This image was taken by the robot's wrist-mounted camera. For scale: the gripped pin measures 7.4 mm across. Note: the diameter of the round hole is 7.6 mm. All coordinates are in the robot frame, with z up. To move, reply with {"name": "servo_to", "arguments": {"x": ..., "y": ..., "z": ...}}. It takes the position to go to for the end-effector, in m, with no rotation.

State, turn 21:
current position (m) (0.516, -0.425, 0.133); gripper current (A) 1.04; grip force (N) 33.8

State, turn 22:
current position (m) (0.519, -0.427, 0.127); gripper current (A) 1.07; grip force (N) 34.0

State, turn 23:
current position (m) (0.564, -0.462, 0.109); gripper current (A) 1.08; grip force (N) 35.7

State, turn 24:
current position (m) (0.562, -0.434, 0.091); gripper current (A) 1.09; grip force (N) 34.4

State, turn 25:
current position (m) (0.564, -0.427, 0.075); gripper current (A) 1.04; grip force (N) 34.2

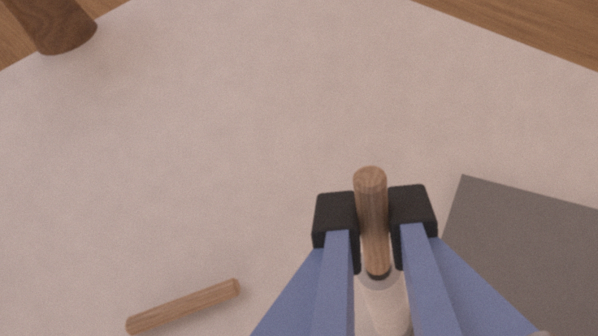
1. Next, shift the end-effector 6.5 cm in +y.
{"name": "servo_to", "arguments": {"x": 0.564, "y": -0.362, "z": 0.075}}
